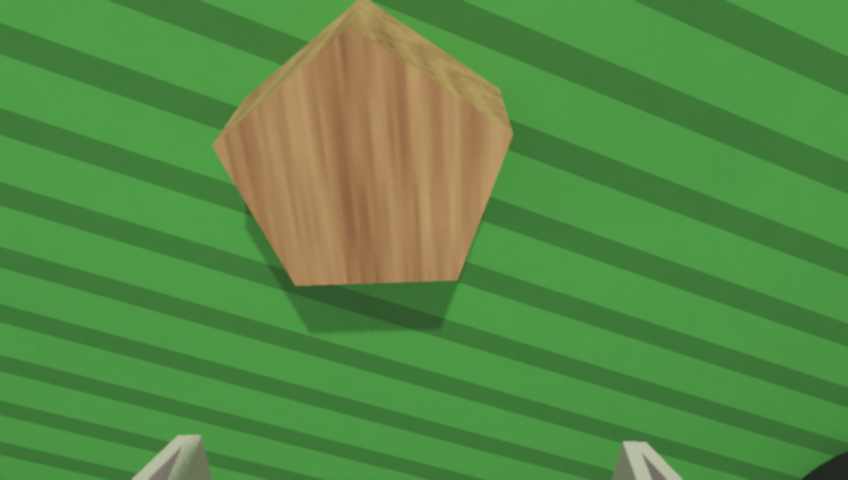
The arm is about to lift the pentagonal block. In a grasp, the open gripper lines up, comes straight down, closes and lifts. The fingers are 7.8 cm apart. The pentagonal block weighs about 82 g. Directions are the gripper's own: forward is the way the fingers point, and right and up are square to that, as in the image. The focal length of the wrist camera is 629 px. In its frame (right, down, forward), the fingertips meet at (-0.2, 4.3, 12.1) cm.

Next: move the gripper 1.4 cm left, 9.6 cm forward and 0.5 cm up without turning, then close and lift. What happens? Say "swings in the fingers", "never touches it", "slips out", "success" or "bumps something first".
success
